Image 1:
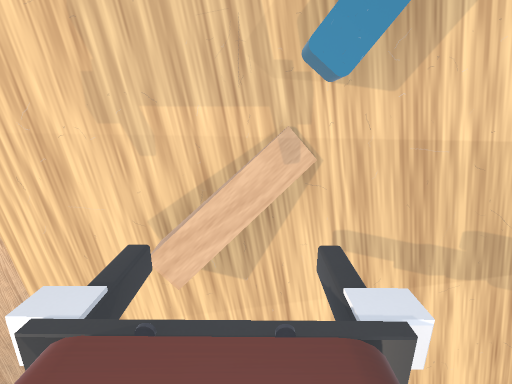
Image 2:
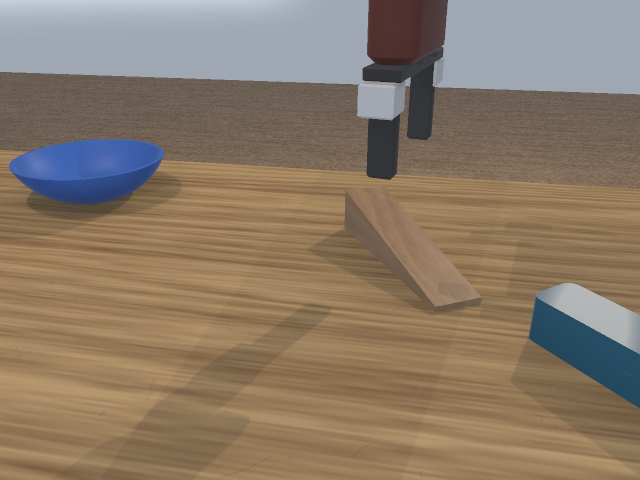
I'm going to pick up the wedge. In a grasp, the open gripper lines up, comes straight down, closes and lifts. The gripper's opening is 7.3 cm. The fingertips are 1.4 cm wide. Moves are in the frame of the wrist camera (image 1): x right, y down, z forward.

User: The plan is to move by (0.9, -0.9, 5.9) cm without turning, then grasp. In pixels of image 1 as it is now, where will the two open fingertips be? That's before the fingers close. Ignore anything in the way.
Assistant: (200, 221) and (309, 222)

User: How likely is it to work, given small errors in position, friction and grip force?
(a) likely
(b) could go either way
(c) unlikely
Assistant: c

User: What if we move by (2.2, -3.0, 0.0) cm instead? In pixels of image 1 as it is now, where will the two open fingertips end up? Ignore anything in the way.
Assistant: (202, 190) and (366, 191)

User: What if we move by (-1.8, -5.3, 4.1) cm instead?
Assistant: (149, 152) and (271, 153)

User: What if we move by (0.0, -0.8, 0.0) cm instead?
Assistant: (152, 239) and (316, 240)

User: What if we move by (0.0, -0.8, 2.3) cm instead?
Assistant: (169, 232) and (306, 232)

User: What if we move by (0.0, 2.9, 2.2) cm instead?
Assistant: (168, 301) and (307, 302)

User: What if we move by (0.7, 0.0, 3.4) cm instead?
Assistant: (188, 242) and (315, 242)

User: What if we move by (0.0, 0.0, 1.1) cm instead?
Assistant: (161, 251) and (311, 252)

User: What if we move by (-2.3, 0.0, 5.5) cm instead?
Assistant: (151, 236) and (262, 236)
